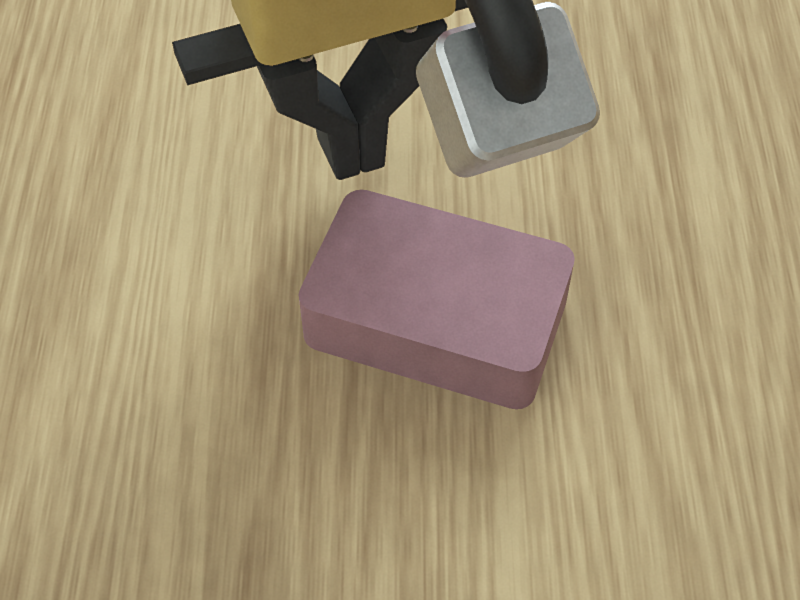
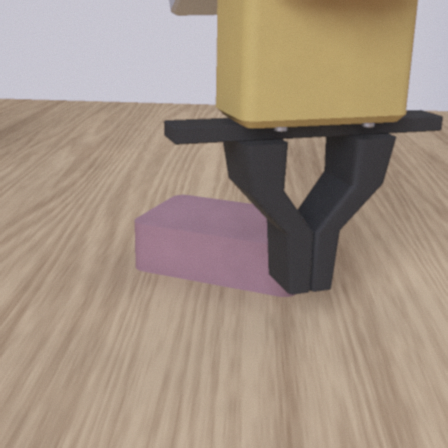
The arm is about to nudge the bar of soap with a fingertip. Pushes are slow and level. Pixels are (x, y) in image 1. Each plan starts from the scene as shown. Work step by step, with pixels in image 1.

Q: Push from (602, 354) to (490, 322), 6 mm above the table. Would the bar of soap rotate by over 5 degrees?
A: Center of mass: (437, 296)
Looking along the push, its line passes 1 mm left of the center of mass.
That leaves almost no lever to turn it.
Answer: No.

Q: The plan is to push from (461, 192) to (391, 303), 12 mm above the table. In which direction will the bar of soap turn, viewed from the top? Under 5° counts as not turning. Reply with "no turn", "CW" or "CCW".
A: Center of mass: (437, 296)
Looking along the push, its line passes 12 mm right of the center of mass.
Pushing on the right turns it counterclockwise.
Answer: CCW
